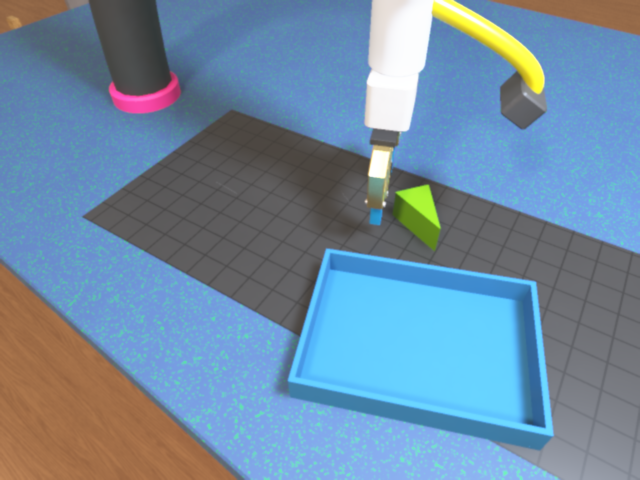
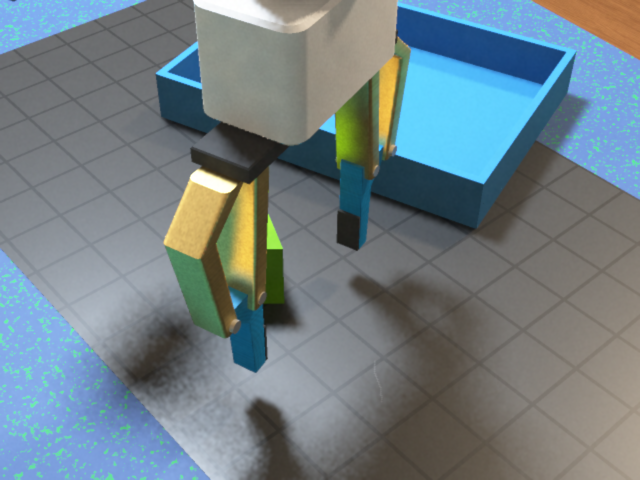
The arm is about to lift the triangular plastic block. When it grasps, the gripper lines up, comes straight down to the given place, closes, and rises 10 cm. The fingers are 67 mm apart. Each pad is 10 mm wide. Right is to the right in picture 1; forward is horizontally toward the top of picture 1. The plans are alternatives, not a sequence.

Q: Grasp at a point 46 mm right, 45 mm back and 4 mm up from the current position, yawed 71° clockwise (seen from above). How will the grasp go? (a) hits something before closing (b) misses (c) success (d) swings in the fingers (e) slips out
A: c

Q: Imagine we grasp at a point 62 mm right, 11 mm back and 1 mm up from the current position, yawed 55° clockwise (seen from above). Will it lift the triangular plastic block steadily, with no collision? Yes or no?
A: No

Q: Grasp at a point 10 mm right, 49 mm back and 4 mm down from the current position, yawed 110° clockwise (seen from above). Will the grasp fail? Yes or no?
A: Yes

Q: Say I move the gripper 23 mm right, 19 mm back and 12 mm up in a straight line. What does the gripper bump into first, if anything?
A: Nothing

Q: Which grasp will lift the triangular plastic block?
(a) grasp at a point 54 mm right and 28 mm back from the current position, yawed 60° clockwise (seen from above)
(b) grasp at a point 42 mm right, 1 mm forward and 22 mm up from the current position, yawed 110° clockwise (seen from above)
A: (a)

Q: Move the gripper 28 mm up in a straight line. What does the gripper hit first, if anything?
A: Nothing

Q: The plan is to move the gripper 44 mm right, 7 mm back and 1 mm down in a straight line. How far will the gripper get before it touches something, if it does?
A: About 36 mm

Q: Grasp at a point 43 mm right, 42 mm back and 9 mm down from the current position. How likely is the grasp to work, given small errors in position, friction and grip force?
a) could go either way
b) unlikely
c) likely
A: a
